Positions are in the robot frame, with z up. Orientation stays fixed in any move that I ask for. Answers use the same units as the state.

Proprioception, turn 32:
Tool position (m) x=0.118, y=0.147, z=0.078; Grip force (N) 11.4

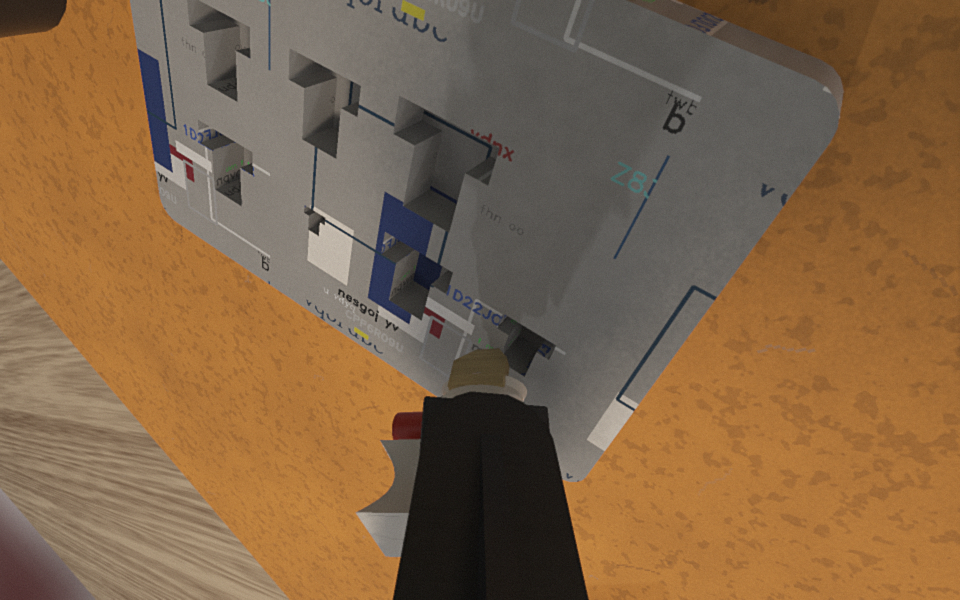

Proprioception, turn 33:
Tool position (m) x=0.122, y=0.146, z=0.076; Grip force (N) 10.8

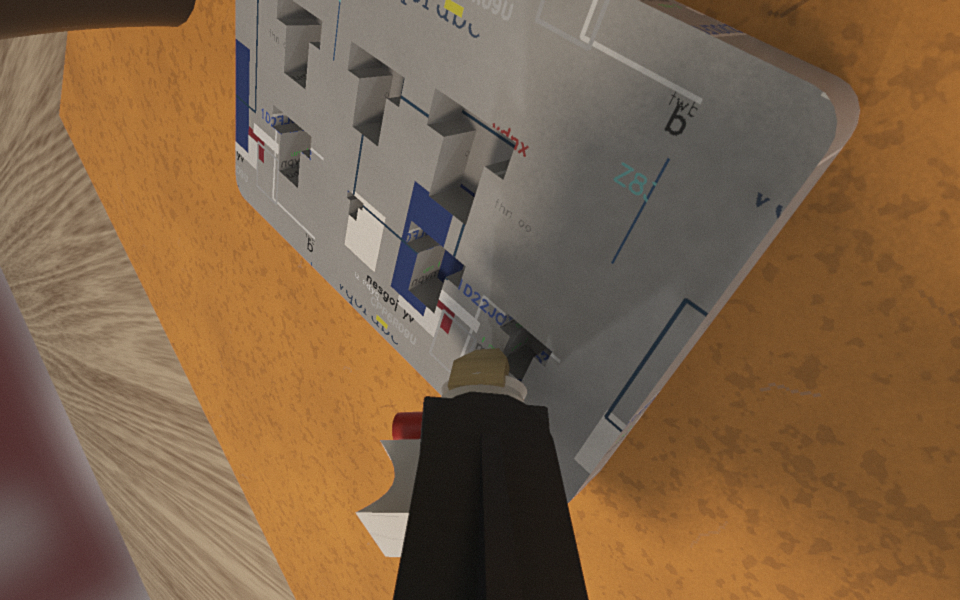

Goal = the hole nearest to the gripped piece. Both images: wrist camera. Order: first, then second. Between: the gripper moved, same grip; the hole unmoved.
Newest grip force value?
10.8 N
